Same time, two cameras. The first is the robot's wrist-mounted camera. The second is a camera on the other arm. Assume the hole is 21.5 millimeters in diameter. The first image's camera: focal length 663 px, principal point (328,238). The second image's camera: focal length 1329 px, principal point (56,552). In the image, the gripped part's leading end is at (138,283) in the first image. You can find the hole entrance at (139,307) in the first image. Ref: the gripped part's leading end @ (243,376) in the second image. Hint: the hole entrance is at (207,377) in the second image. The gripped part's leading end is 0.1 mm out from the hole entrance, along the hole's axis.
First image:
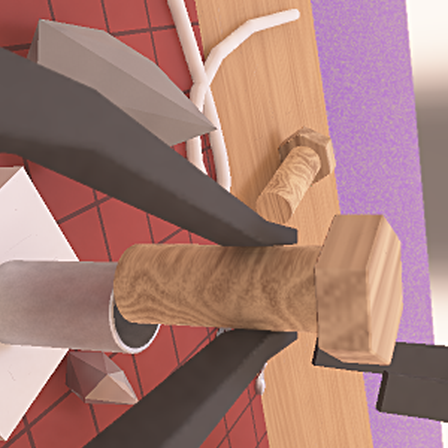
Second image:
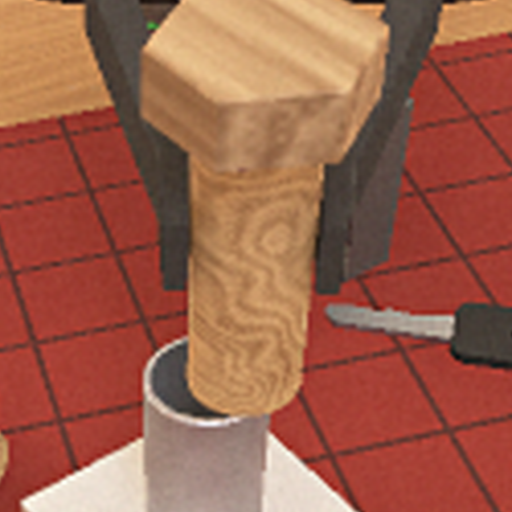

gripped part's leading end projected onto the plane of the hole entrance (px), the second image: (243,376)
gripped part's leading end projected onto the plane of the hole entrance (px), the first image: (137,283)
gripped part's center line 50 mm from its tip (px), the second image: (258,141)
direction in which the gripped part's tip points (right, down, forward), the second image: [0.06, 0.63, 0.78]

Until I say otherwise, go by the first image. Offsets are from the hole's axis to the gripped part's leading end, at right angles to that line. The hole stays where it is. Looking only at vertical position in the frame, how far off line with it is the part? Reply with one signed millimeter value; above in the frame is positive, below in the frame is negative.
+6.5 mm
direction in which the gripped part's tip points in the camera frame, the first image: [-0.95, -0.01, 0.32]
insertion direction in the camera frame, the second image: [0.06, 0.63, 0.78]
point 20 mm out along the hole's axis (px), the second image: (210,293)
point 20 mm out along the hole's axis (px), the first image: (205,311)
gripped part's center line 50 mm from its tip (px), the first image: (315,289)

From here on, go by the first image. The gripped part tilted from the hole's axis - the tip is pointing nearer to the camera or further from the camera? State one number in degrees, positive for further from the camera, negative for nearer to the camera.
0

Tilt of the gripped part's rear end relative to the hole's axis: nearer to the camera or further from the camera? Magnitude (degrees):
0°

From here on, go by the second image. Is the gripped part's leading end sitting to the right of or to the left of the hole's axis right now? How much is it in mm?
right, 6.6 mm
